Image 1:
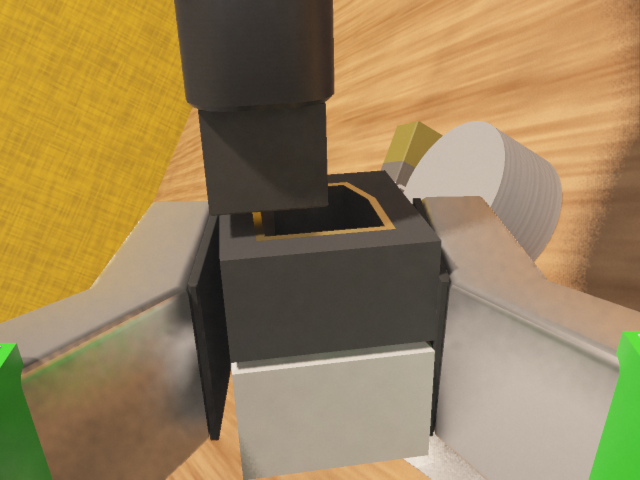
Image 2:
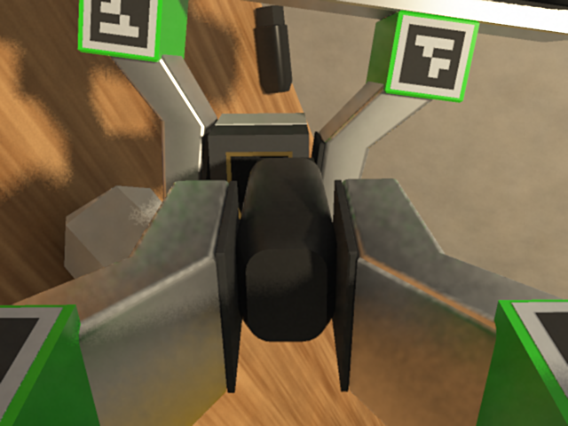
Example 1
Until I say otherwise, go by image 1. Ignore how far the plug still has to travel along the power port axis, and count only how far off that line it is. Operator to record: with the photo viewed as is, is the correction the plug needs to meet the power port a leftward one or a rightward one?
Rightward
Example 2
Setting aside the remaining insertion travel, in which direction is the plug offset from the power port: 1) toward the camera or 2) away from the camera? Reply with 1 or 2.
1
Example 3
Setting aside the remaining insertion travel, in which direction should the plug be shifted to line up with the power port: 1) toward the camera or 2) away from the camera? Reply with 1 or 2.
2
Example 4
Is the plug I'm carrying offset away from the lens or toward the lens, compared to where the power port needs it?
It's offset toward the lens.
